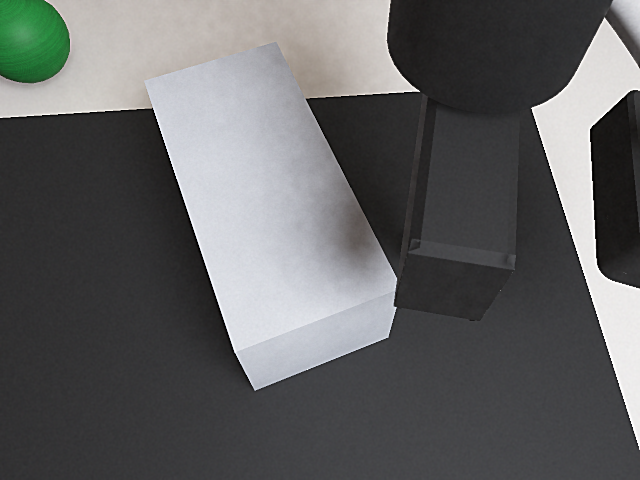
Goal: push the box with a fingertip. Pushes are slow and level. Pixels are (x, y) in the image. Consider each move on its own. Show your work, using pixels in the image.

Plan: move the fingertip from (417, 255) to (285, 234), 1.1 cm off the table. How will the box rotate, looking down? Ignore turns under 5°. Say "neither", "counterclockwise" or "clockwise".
Center of mass: (265, 208)
Looking along the push, its line passes 0.2 cm left of the center of mass.
The fingertip meets that side 33° from head-on, so it slides along it, and the force ends up left of the center of mass.
That turns it clockwise.
Answer: clockwise

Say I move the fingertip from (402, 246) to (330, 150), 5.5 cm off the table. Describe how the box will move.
Center of mass: (265, 208)
Looking along the push, its line passes 3.7 cm right of the center of mass.
The fingertip meets that side 81° from head-on, so it slides along it, and the force ends up near the center of mass.
Answer: It slides along with almost no turn.

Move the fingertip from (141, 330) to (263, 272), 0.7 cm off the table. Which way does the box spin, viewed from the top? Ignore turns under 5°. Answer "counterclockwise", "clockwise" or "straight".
Center of mass: (265, 208)
Looking along the push, its line passes 2.0 cm right of the center of mass.
Pushing on the right turns it counterclockwise.
Answer: counterclockwise
